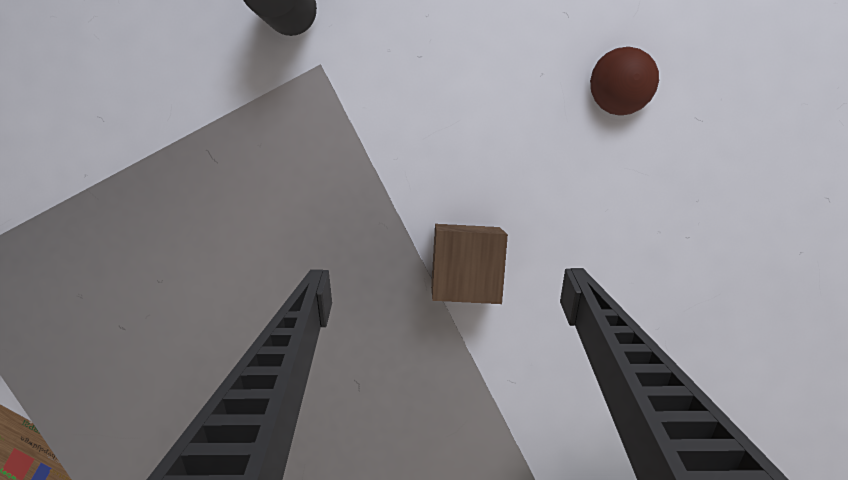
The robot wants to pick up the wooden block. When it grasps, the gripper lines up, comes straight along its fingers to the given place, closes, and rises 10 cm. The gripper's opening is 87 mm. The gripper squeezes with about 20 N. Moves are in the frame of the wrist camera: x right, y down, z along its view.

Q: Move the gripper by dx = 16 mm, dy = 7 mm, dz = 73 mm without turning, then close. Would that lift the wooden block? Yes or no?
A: No

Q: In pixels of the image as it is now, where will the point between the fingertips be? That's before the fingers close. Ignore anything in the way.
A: (470, 285)
